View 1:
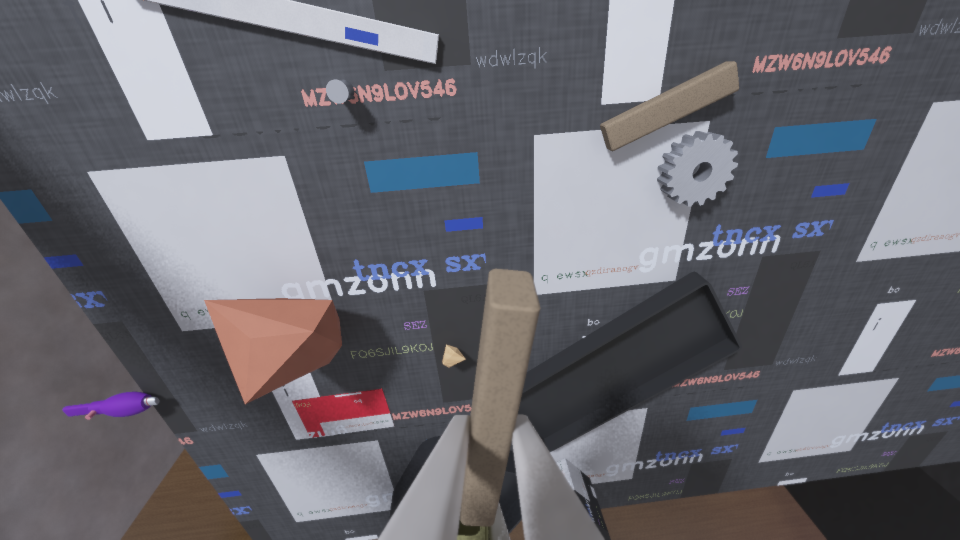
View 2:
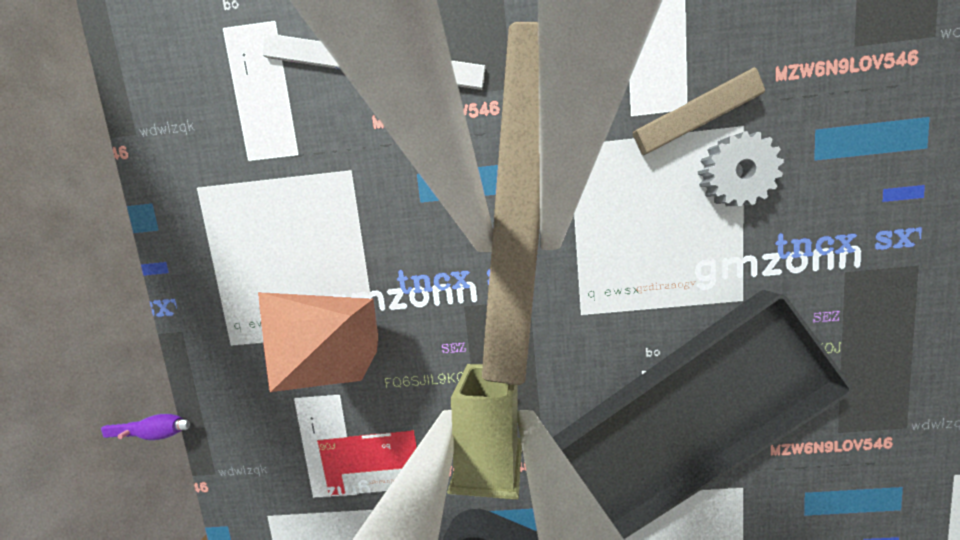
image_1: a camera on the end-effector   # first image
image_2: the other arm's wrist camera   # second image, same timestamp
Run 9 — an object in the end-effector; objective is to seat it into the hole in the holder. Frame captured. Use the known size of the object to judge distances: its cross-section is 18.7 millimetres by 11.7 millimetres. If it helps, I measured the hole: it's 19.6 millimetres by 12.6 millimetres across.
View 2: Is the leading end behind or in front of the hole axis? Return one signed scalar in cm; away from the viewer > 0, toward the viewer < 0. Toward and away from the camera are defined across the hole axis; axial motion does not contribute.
-0.04
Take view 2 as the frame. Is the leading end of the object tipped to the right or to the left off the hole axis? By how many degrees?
left, 5°
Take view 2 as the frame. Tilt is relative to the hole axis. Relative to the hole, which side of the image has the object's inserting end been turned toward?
Left
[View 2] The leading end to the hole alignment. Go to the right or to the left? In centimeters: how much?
left, 0.52 cm
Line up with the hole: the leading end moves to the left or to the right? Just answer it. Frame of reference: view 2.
left
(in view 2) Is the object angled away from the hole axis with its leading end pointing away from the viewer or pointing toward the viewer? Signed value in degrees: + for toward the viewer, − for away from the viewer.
-1
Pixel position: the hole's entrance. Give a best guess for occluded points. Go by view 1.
[463, 504]
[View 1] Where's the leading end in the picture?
[477, 498]
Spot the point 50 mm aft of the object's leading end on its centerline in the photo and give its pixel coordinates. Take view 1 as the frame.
[494, 397]
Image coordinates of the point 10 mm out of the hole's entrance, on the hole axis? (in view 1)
[462, 487]
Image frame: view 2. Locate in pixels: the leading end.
[505, 370]
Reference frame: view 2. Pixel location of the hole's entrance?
[487, 380]
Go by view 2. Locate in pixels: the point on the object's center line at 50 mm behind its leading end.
[520, 193]
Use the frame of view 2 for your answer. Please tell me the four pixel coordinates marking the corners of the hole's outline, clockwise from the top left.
[471, 366], [511, 367], [506, 397], [458, 395]
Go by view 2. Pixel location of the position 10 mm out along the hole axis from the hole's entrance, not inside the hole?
[486, 347]
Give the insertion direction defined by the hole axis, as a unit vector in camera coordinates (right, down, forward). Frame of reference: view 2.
[0.02, 0.99, 0.13]
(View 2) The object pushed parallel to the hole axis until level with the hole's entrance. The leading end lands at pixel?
[505, 380]
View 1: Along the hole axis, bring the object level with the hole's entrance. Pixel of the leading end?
[477, 503]
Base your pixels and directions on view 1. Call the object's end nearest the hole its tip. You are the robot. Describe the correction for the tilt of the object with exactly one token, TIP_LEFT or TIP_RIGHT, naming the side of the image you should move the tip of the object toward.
TIP_RIGHT
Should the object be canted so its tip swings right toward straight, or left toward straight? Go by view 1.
Right
